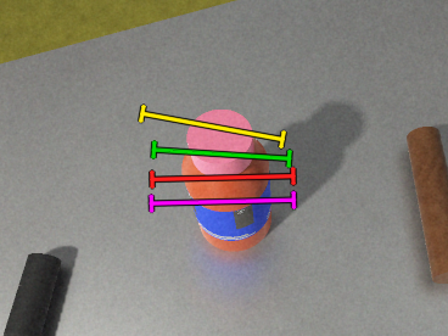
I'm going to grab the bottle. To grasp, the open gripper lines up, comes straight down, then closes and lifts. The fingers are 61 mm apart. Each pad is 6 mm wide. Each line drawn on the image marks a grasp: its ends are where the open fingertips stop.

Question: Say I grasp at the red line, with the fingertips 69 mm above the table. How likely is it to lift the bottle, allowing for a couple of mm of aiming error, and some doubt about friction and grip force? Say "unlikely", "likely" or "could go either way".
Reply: unlikely
